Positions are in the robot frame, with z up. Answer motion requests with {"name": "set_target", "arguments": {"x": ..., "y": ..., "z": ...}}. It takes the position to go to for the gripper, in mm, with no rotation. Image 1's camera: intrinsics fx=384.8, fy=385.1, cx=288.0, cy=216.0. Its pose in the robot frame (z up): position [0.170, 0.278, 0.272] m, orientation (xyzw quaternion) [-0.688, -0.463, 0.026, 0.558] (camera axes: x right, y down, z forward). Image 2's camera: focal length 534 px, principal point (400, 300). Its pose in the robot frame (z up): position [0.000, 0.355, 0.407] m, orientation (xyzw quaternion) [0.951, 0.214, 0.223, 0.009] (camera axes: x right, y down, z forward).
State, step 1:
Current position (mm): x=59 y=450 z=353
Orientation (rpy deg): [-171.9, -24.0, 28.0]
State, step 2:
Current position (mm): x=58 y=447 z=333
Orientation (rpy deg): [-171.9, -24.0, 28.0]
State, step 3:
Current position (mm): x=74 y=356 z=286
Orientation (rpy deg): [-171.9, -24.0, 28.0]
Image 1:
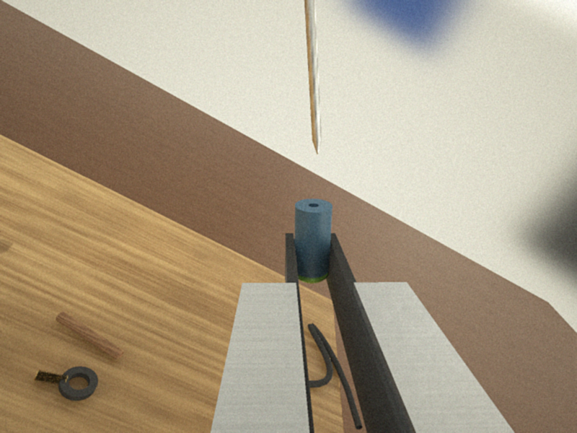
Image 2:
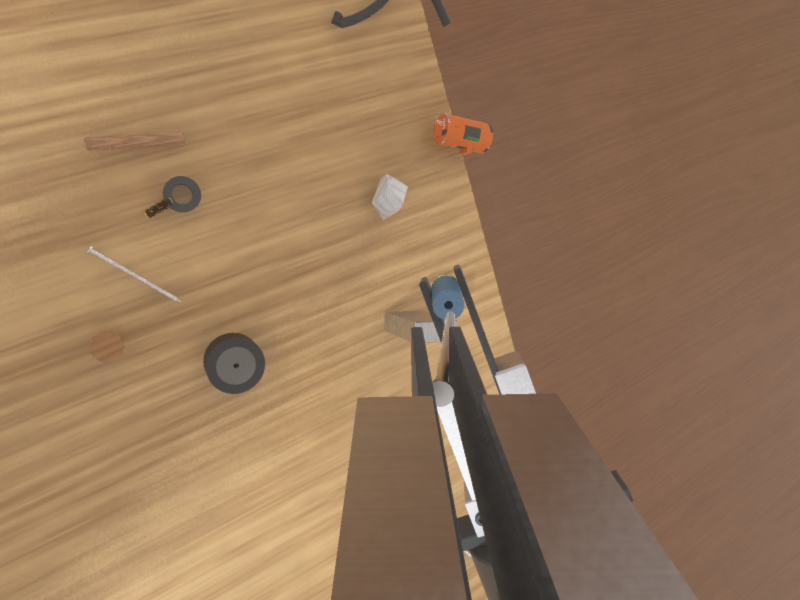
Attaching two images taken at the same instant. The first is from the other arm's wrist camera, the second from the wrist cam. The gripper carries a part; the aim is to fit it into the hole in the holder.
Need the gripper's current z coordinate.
286 mm
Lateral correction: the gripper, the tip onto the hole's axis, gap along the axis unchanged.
{"name": "set_target", "arguments": {"x": 75, "y": 354, "z": 286}}
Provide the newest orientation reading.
[-171.9, -24.0, 28.0]
